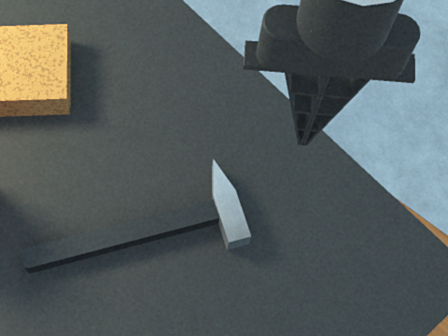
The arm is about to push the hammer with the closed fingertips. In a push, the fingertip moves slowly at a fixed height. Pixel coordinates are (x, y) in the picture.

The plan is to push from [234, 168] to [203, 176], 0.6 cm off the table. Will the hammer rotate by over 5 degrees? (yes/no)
yes
